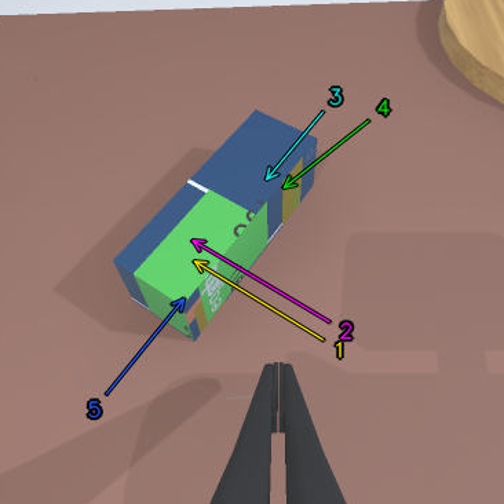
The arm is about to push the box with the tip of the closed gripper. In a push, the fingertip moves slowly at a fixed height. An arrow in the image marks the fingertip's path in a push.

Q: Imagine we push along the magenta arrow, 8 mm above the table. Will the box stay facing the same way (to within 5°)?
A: No
